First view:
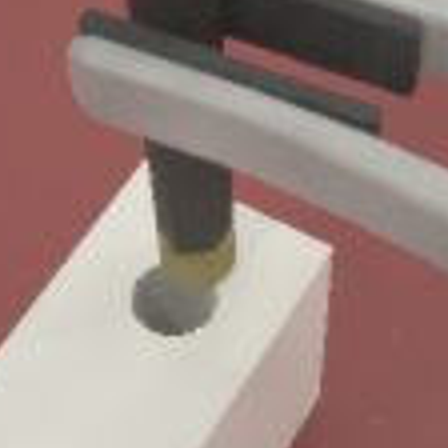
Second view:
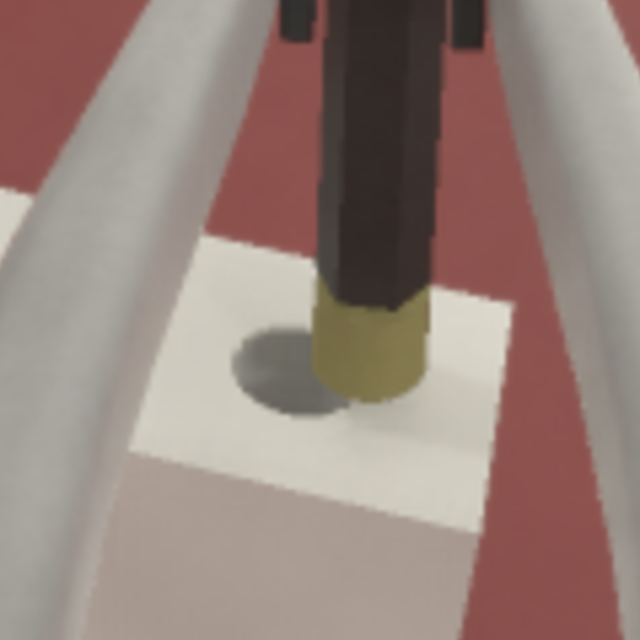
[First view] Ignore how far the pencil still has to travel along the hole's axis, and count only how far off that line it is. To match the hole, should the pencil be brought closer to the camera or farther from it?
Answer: Closer
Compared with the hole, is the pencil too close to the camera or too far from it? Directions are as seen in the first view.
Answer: Too far
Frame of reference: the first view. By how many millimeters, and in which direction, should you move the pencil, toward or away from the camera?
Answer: 4.6 mm toward the camera
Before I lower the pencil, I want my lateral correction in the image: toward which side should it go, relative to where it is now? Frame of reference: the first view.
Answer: The left.
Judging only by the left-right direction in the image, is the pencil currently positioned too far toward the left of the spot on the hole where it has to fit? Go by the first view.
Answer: No
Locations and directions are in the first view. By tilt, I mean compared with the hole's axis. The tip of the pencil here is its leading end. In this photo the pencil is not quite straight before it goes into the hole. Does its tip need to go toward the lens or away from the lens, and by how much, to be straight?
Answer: Toward the lens, 6°
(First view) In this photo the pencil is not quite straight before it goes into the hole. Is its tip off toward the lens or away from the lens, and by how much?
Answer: Away from the lens, 6°
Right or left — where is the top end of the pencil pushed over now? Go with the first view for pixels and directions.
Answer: It is pushed over to the left.
